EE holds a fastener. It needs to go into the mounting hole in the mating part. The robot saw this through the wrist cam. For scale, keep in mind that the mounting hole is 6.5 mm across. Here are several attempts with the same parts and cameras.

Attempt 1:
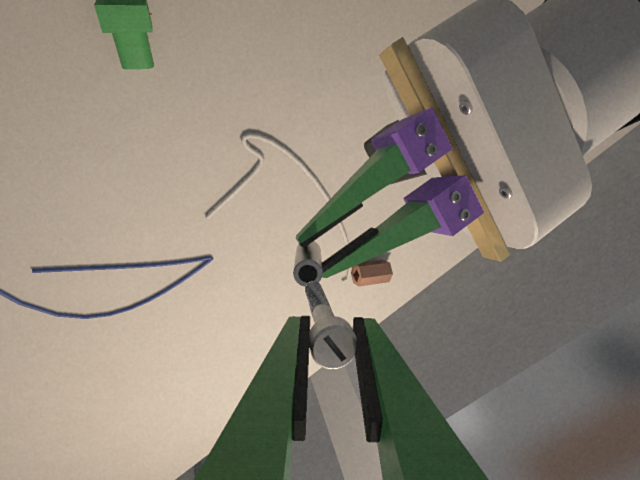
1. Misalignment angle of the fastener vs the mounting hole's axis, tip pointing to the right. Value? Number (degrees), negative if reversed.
-7
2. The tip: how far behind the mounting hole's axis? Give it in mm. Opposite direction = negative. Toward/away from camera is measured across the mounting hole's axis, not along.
-2.9
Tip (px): [313, 288]
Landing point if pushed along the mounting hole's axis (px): [313, 265]

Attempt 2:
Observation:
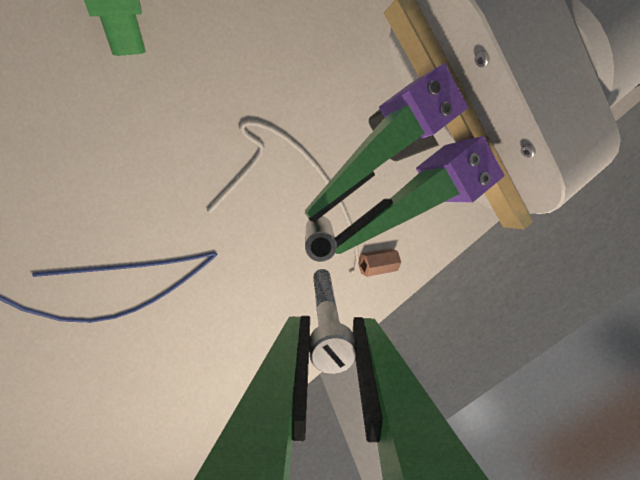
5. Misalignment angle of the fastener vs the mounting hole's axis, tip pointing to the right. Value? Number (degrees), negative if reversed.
-1
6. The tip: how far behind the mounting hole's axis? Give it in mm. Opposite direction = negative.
4.5
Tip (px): [321, 276]
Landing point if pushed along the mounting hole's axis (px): [320, 261]

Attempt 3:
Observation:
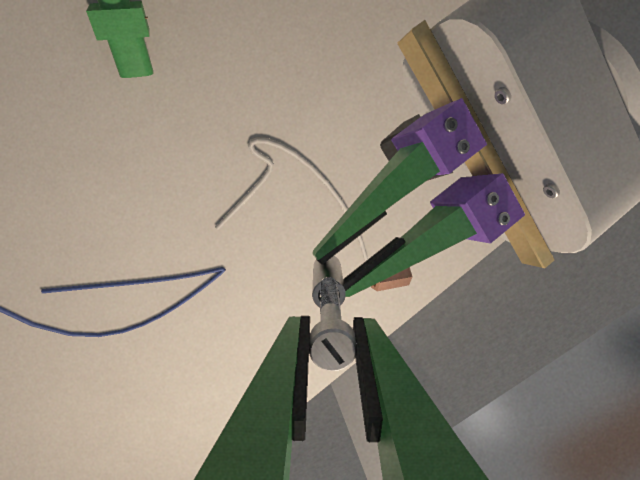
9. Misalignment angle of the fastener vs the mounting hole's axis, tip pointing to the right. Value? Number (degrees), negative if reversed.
0
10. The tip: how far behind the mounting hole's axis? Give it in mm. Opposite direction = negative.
-4.7
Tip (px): [328, 284]
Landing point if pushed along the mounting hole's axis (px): [328, 280]

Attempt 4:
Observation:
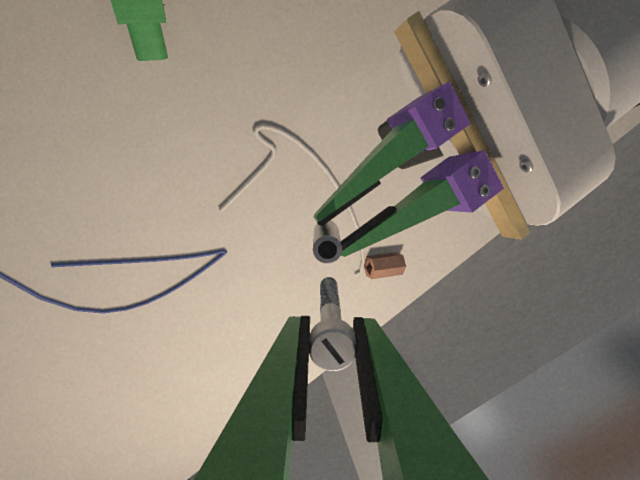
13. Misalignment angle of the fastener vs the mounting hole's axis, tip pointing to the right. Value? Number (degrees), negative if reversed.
0
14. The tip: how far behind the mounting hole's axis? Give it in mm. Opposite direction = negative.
3.7
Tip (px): [328, 284]
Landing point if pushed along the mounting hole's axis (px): [327, 260]

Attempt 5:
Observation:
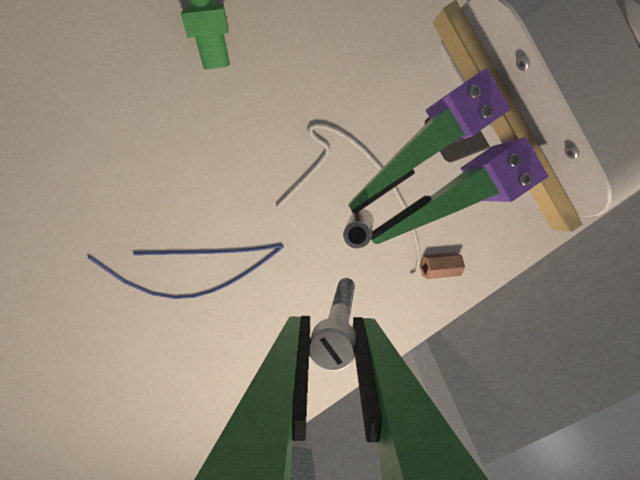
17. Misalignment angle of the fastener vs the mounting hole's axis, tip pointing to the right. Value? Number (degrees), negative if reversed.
-1
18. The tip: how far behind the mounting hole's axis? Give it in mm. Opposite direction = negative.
7.1
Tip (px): [346, 285]
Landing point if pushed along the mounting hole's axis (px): [354, 255]

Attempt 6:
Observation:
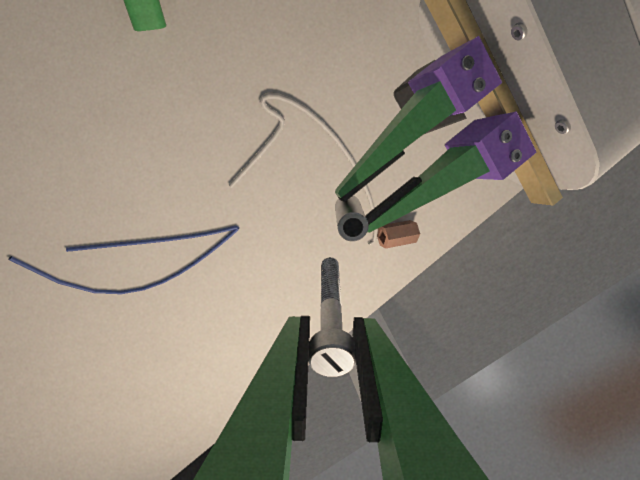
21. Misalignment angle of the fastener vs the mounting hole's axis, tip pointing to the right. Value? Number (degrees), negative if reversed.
2
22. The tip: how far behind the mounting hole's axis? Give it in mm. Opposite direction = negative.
3.0
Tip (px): [330, 264]
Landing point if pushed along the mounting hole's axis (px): [328, 240]

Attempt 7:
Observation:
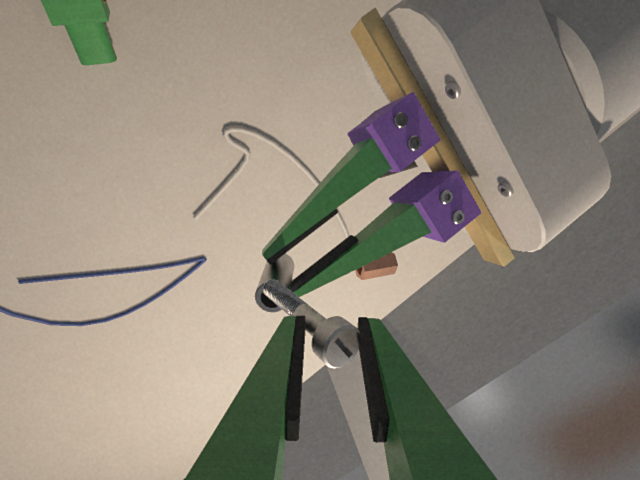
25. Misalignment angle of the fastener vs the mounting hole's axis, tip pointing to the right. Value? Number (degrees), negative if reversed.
-31
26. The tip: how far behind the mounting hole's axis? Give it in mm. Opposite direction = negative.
-5.3
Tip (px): [270, 286]
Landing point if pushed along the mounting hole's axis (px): [272, 280]

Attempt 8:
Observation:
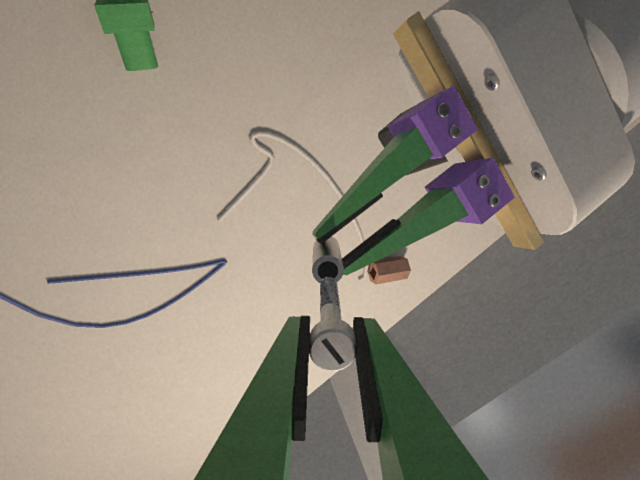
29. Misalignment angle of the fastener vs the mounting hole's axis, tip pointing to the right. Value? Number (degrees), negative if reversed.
0
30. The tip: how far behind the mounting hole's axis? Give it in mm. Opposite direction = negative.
0.0
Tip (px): [328, 284]
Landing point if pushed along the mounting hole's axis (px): [327, 271]
